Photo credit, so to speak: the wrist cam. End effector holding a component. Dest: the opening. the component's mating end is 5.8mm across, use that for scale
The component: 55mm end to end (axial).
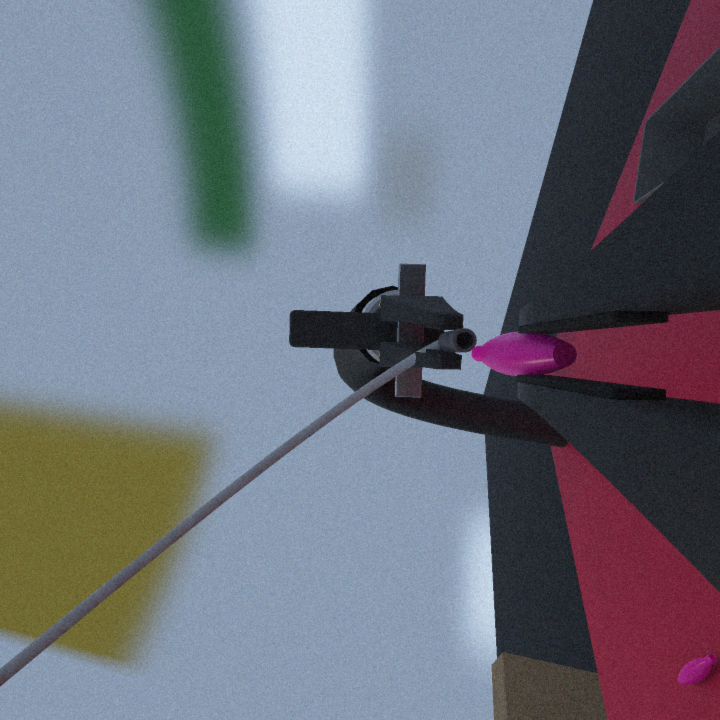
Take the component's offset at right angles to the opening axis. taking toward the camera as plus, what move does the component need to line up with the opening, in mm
+3.9 mm

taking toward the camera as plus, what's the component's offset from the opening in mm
-3.9 mm

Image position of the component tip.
[478, 353]

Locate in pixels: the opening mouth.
[464, 340]

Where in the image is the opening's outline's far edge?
[473, 340]

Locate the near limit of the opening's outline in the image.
[456, 340]

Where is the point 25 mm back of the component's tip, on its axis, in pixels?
[507, 353]

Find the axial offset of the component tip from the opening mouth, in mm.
3.6

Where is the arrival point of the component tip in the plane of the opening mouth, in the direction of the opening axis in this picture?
[475, 353]

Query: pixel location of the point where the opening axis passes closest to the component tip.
[467, 340]
